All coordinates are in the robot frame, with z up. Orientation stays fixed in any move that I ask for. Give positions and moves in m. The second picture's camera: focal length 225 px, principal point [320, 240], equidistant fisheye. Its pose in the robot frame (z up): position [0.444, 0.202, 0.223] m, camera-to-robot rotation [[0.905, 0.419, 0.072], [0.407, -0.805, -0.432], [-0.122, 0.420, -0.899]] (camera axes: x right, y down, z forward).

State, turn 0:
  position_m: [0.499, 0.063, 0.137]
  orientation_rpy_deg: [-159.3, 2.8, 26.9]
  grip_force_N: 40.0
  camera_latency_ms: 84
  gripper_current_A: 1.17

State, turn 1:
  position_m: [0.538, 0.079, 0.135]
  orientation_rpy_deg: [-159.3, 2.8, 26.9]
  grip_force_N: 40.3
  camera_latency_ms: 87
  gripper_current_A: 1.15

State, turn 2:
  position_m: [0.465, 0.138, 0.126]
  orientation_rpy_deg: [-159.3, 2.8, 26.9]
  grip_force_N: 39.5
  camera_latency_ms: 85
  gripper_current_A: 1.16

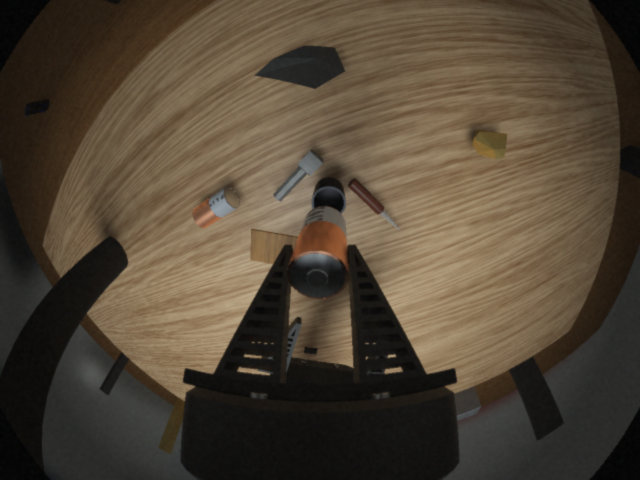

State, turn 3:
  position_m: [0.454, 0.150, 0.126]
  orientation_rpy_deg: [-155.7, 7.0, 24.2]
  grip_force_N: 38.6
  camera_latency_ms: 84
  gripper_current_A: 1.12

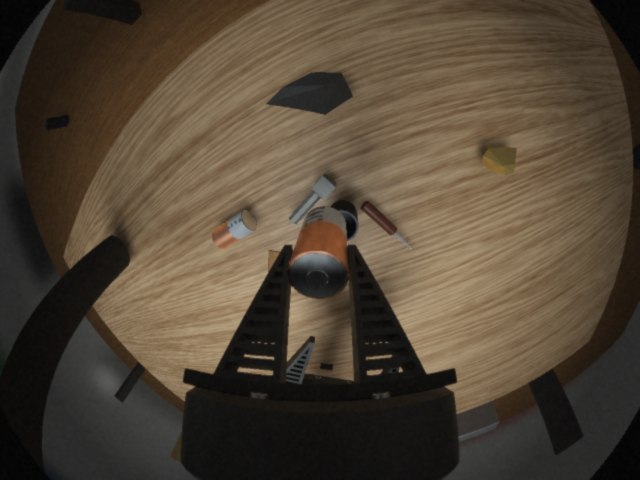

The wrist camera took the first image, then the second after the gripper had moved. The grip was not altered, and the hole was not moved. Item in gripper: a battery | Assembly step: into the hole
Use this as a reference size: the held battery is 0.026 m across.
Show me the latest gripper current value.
1.12 A
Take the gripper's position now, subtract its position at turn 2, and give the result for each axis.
[-0.011, 0.012, 0.000]
